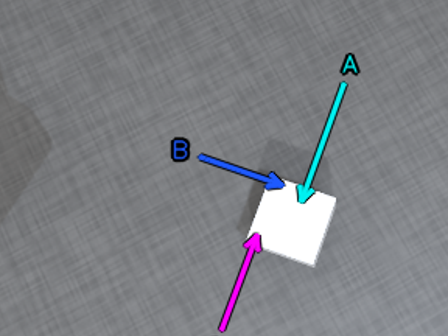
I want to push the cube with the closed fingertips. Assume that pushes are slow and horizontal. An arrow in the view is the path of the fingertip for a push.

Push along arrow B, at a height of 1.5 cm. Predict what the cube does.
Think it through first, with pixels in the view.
The push goes from [200, 157] to [281, 184].
In the view, it goes mostly right.
The center of mass is at [293, 223].
The push's line passes above the center of mass.
Pushing right, above the center of mass, turns it clockwise.
Answer: It slides, and turns clockwise by about 25° (seen from above).
